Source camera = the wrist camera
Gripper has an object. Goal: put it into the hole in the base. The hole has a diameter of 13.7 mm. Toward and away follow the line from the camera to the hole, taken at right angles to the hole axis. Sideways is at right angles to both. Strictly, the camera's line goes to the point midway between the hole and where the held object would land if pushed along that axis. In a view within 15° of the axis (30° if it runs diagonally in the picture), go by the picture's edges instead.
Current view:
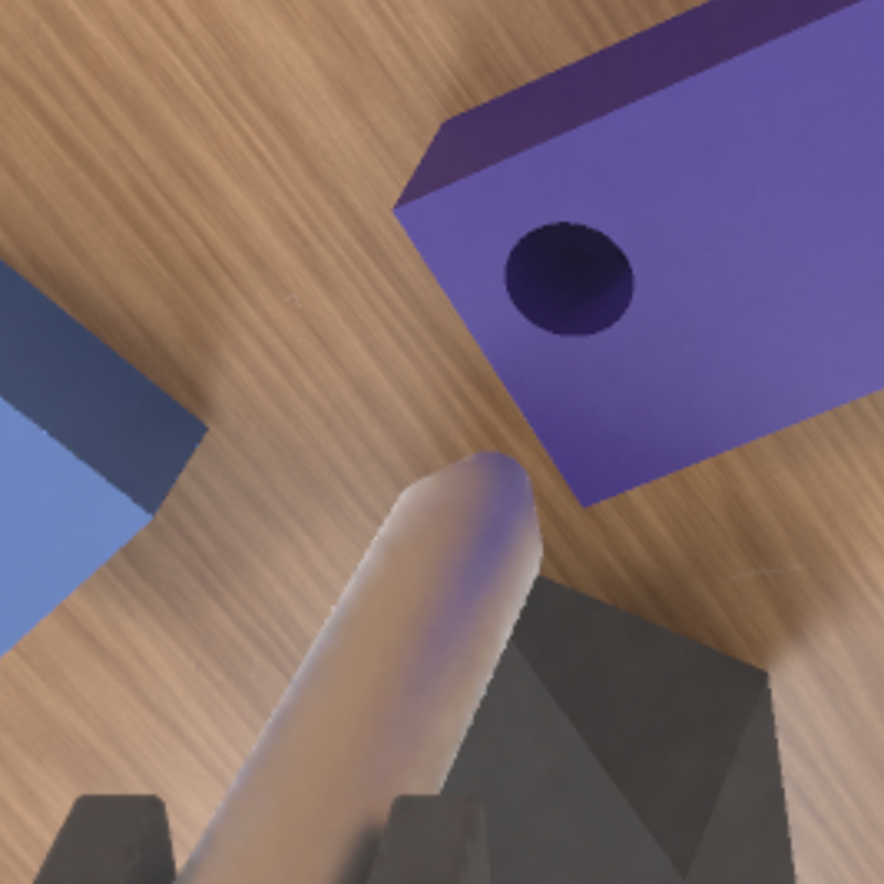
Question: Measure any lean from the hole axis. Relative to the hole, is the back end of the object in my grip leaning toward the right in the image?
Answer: No
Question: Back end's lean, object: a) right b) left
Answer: b
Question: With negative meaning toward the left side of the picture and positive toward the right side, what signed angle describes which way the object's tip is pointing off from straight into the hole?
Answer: +5°
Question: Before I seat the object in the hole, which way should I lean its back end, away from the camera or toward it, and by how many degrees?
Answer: Toward the camera, by 2 degrees.
